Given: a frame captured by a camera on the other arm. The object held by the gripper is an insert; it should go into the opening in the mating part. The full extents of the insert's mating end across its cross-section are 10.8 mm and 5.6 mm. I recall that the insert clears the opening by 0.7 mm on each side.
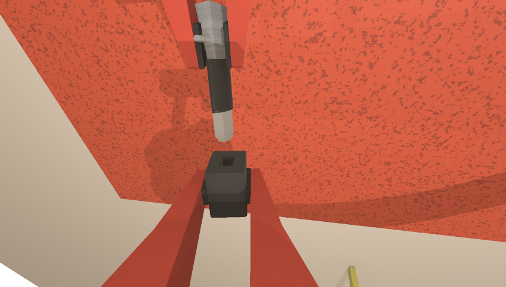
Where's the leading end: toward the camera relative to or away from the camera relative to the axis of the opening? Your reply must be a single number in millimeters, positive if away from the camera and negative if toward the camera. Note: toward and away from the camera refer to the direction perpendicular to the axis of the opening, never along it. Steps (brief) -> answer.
Leading end at (225, 140), opening at (227, 160)
Gap along the axis ≈ 10.8 mm
Pushed straight in, it lands at (227, 157)
Its miss has a component of 3.9 px away from the camera
Scale that way ≈ 0.82 px/mm
Offset = 3.9 / 0.82 = 4.8 mm
Answer: +4.8
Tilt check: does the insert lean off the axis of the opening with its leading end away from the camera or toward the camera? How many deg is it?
Toward, 5°
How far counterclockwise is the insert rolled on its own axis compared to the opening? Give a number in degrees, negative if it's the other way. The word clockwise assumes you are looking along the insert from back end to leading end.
-30
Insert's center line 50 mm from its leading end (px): (216, 42)
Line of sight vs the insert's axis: 72°
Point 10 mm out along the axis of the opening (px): (225, 144)
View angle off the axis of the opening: 61°
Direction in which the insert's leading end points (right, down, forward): [0.05, 0.94, 0.33]
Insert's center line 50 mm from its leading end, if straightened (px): (217, 42)
